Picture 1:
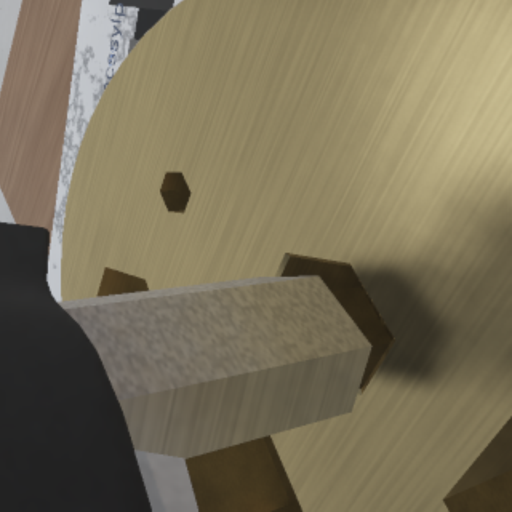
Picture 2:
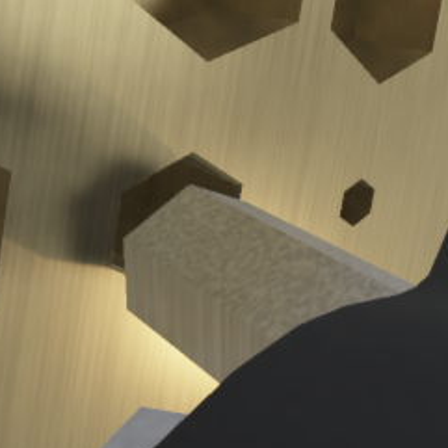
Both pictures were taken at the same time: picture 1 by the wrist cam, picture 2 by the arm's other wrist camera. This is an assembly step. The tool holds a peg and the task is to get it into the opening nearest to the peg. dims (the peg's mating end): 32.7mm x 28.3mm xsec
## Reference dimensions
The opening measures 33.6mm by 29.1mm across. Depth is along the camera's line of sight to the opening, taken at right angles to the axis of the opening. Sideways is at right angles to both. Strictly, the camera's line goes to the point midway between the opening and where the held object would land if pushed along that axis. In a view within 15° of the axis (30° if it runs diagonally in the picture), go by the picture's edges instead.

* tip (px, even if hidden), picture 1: [304, 337]
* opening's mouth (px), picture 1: [320, 318]
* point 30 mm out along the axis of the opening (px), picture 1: [231, 336]
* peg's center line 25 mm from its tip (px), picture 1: [224, 353]
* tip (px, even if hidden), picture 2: [188, 250]
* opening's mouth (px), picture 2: [181, 222]
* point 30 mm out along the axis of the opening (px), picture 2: [257, 262]
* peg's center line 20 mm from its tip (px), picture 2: [241, 283]
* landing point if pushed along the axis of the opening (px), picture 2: [158, 232]
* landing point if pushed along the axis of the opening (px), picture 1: [342, 329]

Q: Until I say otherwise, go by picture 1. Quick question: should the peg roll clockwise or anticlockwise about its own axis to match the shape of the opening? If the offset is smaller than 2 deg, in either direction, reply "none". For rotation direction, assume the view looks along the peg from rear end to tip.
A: clockwise

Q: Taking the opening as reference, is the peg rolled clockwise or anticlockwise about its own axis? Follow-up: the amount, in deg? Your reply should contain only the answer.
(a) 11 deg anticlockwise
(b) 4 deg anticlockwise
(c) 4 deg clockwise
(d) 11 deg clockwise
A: a

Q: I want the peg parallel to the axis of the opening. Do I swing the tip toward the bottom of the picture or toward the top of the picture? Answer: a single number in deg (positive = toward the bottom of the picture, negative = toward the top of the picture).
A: -1

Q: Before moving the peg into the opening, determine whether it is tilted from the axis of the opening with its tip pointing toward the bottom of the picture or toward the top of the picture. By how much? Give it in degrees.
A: 1 deg down

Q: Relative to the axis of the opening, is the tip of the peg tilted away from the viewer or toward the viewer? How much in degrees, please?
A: 1 deg away

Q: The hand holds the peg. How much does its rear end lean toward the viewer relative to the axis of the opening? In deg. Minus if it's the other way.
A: 1

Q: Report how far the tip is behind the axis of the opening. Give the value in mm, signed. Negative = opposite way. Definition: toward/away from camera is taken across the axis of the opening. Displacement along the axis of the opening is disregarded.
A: -4.8

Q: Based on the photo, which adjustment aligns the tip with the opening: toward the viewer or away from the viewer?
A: away

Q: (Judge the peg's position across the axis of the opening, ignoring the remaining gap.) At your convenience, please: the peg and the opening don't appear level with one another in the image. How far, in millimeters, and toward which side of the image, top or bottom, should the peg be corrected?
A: Toward the top, 3.4 mm

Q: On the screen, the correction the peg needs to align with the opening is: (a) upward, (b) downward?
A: (a) upward
